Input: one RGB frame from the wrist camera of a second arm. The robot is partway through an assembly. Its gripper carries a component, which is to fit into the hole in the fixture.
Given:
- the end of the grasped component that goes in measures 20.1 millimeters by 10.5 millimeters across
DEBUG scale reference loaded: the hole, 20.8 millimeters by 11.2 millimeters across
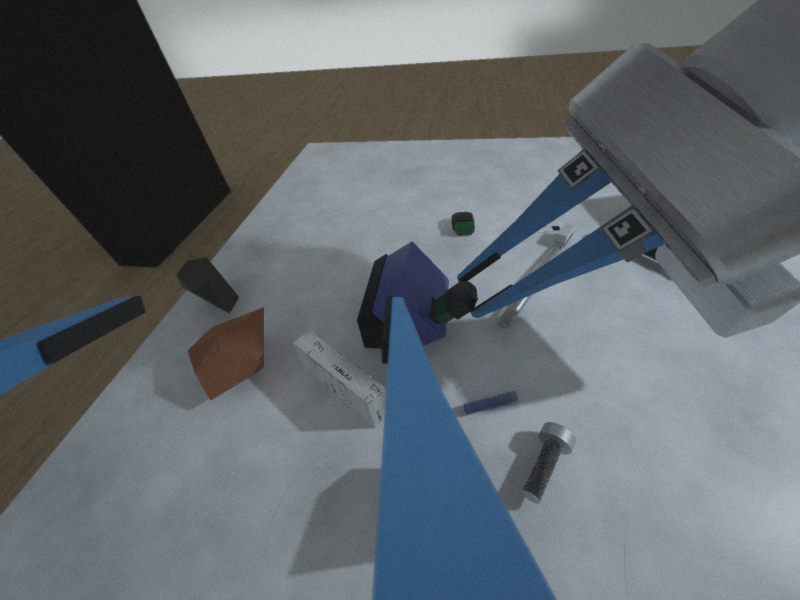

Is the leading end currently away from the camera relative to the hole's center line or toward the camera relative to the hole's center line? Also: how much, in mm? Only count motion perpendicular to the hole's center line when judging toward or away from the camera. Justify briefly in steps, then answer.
Leading end at (440, 313), hole at (435, 311)
Gap along the axis ≈ 5.9 mm
Pushed straight in, it lands at (433, 315)
Its miss has a component of 3.5 px toward the camera
Scale that way ≈ 0.67 px/mm
Offset = 3.5 / 0.67 = 5.2 mm
=> toward, 5.2 mm
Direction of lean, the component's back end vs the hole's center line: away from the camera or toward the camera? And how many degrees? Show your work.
If it were straight, the component would be seen about 61° from end-on
It's seen about 61° from end-on
Its back end leans 61 - 61 = 0°
=> 0 deg
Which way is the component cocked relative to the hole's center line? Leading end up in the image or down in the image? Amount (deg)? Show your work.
Leading end at (440, 313)
30 mm back along its center line: (472, 291)
If it were straight, that would be at (476, 297)
The difference has a component of 7.4 px up in the image
At about 1.47 px/mm, that's 7.4 / 1.47 = 5.0 mm
Its back end leans asin(5.0 / 30) = 10° that way, so its leading end points down in the image
=> down, 10 deg
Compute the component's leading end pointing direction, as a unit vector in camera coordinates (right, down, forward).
[-0.66, 0.52, 0.55]
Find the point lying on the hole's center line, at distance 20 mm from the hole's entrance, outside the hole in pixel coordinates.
(457, 301)
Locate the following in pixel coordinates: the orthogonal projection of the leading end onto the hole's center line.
(442, 308)
